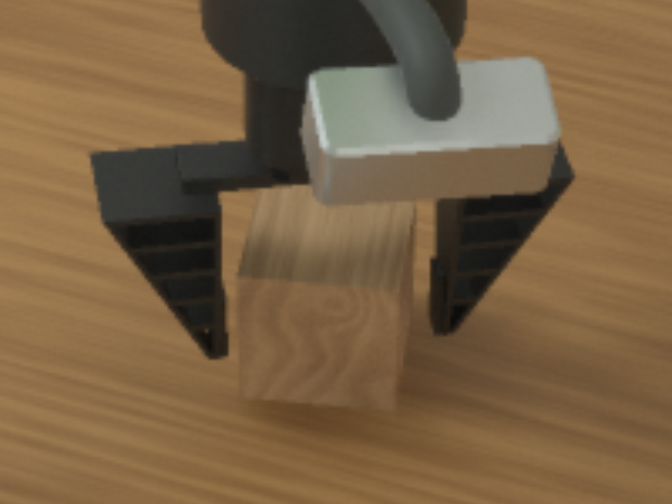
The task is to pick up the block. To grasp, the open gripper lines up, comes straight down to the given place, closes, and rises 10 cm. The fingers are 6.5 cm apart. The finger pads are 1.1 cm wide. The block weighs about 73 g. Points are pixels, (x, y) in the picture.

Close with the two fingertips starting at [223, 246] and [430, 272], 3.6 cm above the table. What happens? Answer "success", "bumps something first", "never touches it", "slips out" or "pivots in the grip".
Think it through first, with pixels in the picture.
Way in: clear.
The fingers overlap it by 1.1 cm from their tips.
Width at the pads: 4.9 cm
Once gripped, the pads press on it head-on.
Weight: about 73 g
Center of mass: [328, 292], 0.1 cm horizontally from the middle of where it's gripped
The pads can hold that.
Answer: success
